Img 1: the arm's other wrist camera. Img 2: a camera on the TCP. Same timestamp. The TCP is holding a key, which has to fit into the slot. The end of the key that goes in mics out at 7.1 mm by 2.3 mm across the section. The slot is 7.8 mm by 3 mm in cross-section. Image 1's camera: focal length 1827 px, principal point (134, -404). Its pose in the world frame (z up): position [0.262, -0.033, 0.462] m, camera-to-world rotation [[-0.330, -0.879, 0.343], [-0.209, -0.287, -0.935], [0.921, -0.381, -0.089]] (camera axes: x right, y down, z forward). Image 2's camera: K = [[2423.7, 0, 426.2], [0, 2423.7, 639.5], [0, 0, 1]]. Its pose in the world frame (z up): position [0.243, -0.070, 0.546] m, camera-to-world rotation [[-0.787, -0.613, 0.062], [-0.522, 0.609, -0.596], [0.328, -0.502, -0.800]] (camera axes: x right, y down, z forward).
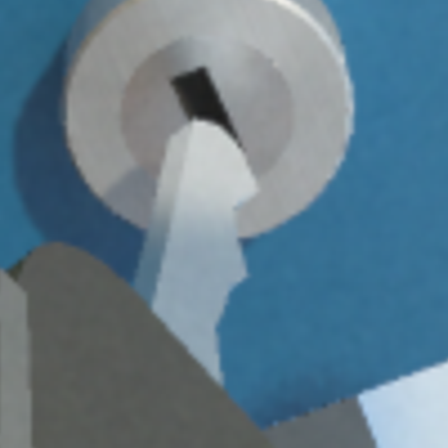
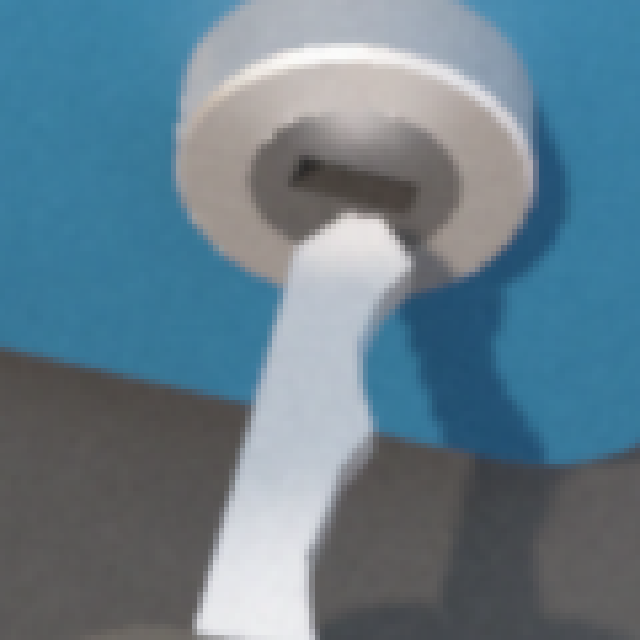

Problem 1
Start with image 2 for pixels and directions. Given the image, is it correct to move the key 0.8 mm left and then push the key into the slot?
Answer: No. Swing the key's back end 9 degrees right and 2 degrees toward the camera, pivoting on its tip. Turn it 19 degrees clockwise, as seen from its back end. Then make that move, and slide it straight in.
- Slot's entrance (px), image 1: (207, 115)
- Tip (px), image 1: (218, 147)
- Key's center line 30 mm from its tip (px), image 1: (177, 374)
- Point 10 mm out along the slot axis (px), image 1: (212, 187)
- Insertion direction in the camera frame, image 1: [0.00, -0.23, 0.97]
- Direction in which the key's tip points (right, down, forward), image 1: [0.12, -0.13, 0.98]
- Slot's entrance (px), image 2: (354, 185)
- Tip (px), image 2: (365, 231)
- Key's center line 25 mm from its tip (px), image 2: (281, 574)
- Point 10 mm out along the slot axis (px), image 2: (348, 310)
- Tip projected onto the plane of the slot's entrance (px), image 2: (367, 183)
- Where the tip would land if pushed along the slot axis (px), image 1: (216, 120)
